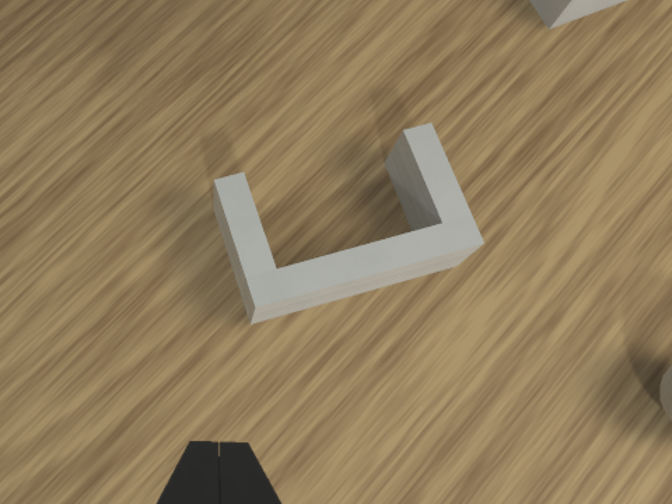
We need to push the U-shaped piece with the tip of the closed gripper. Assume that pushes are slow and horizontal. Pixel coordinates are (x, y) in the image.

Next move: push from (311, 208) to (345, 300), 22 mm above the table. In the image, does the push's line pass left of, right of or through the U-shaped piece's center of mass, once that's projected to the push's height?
Left of it

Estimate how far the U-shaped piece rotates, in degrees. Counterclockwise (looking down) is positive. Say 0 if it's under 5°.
23
